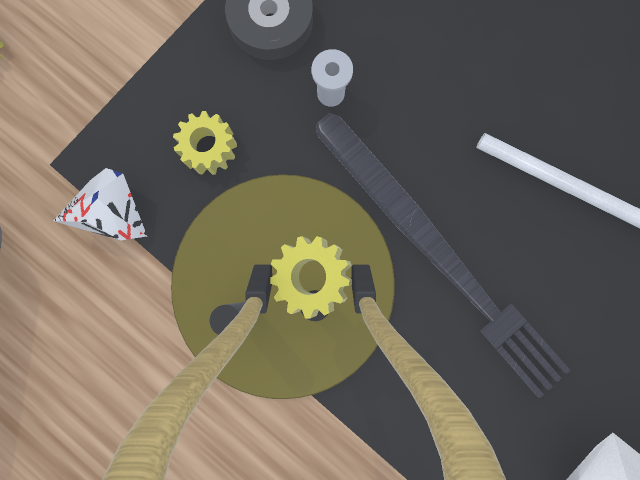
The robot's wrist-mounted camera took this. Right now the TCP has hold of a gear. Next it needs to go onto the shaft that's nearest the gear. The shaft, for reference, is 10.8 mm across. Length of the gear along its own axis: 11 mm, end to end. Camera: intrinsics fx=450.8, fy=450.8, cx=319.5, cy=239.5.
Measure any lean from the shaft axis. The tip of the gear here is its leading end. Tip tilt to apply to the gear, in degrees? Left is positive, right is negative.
+10°
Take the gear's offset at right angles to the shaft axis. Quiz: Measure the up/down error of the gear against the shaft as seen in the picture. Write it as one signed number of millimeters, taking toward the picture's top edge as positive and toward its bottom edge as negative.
+10.0 mm
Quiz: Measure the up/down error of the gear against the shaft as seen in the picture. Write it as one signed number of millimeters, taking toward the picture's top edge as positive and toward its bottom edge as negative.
+10.0 mm
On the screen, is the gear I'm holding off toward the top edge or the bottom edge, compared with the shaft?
top
